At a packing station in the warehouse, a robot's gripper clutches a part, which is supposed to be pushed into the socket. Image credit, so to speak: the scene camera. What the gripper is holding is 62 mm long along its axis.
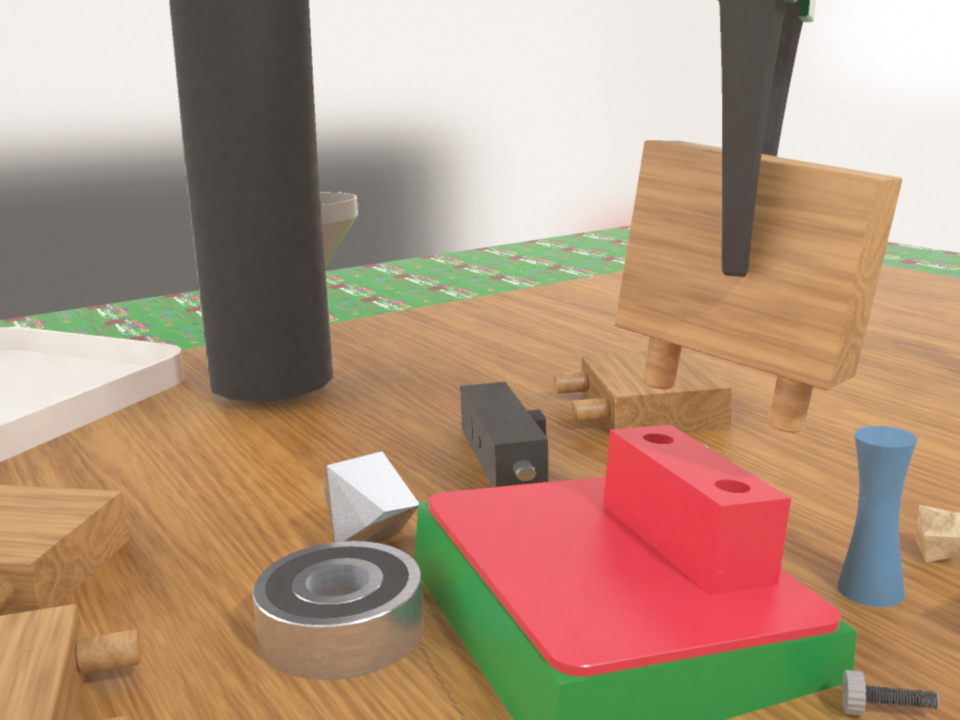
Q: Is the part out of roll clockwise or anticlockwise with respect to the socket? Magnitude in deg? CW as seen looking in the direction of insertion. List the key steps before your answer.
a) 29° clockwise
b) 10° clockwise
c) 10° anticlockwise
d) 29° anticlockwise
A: Across its leading end, its midline runs from [644, 380] to [801, 432]
Matched to the socket, that would run from [673, 376] to [771, 438]
So it's rolled about 29° anticlockwise
=> d
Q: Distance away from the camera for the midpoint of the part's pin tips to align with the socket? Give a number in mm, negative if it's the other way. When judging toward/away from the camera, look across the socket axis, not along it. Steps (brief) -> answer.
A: Leading end at [718, 404], socket at [693, 461]
Gap along the axis ≈ 18.2 mm
Pushed straight in, it lands at [710, 471]
Its miss has a component of 8.2 px nearer to the camera
Scale that way ≈ 1.3 px/mm
Offset = 8.2 / 1.3 = 6.3 mm
=> 6.3
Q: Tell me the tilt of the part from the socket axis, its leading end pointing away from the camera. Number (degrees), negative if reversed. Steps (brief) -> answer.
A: If it were straight, the part would be seen about 74° from end-on
It's seen about 72° from end-on
Its rear end leans 74 - 72 = 2° nearer to the camera, so its leading end points further from the camera
=> 2
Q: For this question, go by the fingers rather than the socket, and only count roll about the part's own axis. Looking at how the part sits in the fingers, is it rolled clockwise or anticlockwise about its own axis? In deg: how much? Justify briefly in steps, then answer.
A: Across its leading end, its midline runs from [644, 380] to [801, 432]
Square in the fingers, that would run from [635, 385] to [807, 425]
So it's rolled about 17° clockwise
=> Clockwise, 17°
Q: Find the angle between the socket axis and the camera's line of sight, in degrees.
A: 70°
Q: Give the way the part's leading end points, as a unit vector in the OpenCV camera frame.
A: [-0.11, 0.95, 0.30]
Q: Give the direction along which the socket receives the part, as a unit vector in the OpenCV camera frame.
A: [-0.06, 0.96, 0.27]
